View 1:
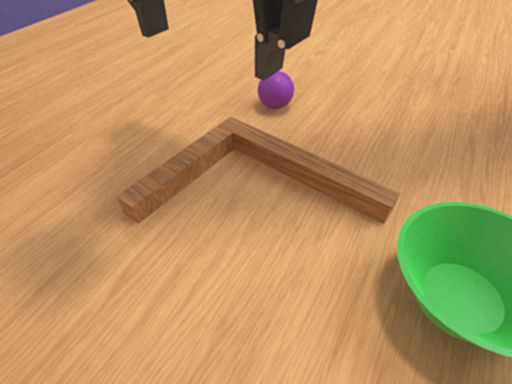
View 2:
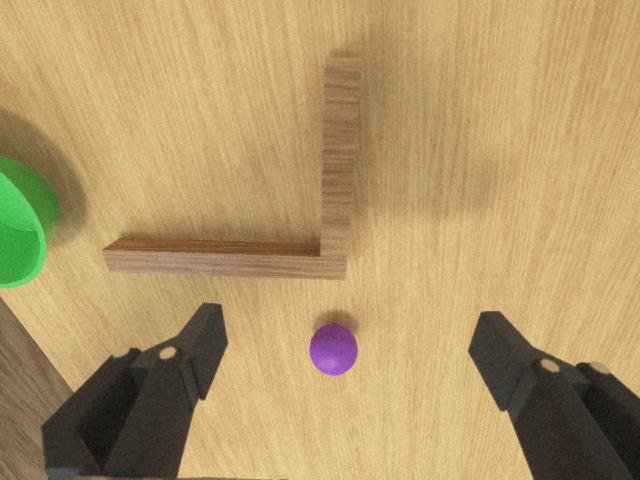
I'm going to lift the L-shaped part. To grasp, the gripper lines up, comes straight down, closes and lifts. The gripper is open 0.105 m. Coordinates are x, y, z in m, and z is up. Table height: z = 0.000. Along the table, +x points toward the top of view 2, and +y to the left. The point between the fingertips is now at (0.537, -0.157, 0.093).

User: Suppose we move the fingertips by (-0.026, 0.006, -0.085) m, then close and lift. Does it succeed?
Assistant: No

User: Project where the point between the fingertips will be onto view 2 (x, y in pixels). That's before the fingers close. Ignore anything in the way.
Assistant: (332, 269)

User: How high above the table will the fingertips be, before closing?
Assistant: 0.007 m

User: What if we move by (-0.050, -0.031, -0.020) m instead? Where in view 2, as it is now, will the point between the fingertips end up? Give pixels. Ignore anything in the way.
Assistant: (397, 371)

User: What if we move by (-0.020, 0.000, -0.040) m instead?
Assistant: (342, 303)

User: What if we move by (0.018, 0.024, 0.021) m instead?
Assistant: (282, 331)

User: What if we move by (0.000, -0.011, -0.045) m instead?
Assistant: (363, 270)
